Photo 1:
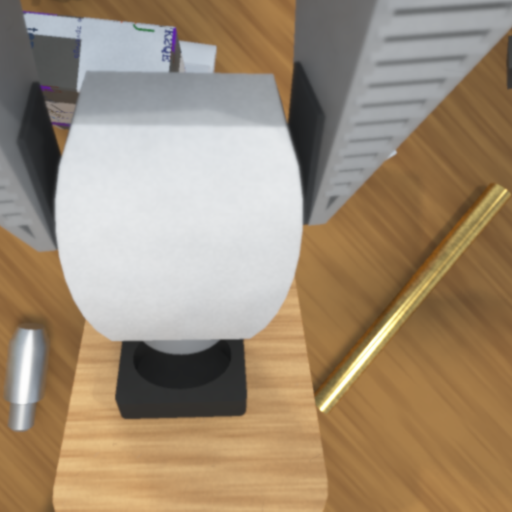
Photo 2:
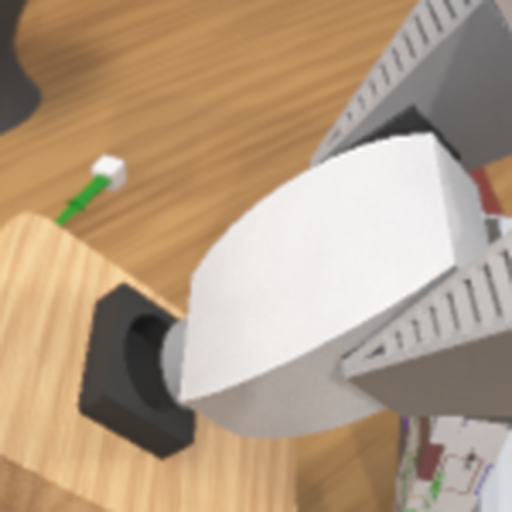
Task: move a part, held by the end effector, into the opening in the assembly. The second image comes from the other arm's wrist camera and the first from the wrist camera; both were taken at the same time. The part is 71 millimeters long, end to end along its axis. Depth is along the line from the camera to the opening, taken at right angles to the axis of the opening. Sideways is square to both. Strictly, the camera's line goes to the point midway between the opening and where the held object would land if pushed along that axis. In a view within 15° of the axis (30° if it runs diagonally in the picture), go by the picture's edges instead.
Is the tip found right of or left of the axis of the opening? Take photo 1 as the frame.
Right
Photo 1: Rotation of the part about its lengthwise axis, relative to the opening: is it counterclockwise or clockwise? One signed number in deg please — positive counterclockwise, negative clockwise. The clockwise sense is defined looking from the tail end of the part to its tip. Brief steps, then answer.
Across its tip, its midline runs from (139, 329) to (222, 327)
Matched to the opening, that would run from (140, 328) to (222, 328)
So it's rolled about 2° counterclockwise
Answer: 2
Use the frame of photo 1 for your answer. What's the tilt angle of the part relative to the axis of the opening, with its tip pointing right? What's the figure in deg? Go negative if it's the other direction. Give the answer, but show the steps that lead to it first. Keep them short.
Tip at (181, 328)
50 mm back along its center line: (181, 190)
If it were straight, that would be at (164, 190)
The difference has a component of 16.8 px right
At about 5.05 px/mm, that's 16.8 / 5.05 = 3.3 mm
Its tail end leans asin(3.3 / 50) = 4° that way, so its tip points left
Answer: -4
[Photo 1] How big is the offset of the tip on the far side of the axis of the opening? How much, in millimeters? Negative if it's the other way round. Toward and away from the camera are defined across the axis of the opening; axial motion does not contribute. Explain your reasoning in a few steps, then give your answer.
Photo 1: tip at (181, 328), opening at (182, 355)
Photo 2: tip at (188, 366), opening at (156, 361)
Let g be the gap along the axis, d the offset away from photo 1's camera, and s the offset to the right in photo 1
s ≈ 0.8 mm
In photo 1 it looks 7.0 mm out along the axis: 0.5 g + 0.87 d = 7.0
In photo 2 it looks 5.2 mm out along the axis: 0.8 g + 0.42 d - 0.42 s = 5.2
Solving: g = 3.9 mm, d = 5.8 mm
Answer: 5.8
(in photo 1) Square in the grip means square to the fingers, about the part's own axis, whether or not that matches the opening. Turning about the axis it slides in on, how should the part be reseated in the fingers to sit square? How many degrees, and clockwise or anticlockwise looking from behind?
4 degrees anticlockwise
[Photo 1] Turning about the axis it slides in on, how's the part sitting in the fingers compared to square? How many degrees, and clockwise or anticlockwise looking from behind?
4 degrees clockwise
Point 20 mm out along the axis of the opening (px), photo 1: (176, 312)
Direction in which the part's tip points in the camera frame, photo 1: [-0.05, 0.70, 0.71]
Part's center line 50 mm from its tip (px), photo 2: (372, 269)
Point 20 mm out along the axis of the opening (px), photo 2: (222, 319)
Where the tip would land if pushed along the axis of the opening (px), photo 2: (176, 373)
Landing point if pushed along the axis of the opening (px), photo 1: (182, 335)
